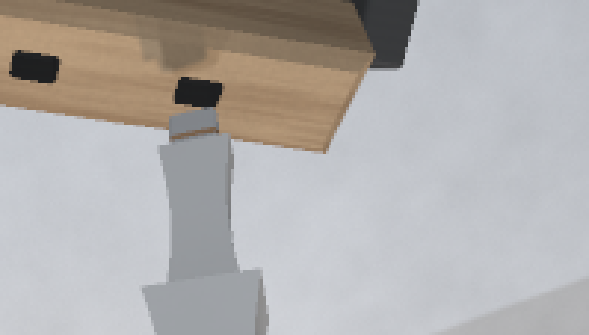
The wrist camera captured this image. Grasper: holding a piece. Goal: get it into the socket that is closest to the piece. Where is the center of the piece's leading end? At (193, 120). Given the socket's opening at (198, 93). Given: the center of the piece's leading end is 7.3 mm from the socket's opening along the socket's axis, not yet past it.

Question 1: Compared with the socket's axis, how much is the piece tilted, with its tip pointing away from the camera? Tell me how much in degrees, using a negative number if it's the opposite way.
-10
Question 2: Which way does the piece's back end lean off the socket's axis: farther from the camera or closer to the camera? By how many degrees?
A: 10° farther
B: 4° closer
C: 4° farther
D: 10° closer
A
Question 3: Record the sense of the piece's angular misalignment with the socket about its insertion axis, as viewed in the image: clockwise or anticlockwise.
anticlockwise
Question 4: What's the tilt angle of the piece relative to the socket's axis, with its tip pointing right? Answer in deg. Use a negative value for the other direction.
5
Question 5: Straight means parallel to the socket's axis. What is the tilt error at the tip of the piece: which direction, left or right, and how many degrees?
Right, 5°
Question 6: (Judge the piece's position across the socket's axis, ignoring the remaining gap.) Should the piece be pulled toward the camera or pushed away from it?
pushed
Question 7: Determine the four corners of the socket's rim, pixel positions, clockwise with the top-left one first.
(179, 76), (225, 83), (215, 109), (170, 102)
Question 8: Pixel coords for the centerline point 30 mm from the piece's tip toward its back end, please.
(206, 306)
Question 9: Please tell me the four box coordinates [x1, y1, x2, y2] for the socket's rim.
[170, 76, 225, 109]
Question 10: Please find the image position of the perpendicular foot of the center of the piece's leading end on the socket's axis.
(204, 123)
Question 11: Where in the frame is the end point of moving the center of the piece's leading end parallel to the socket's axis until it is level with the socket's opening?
(187, 90)
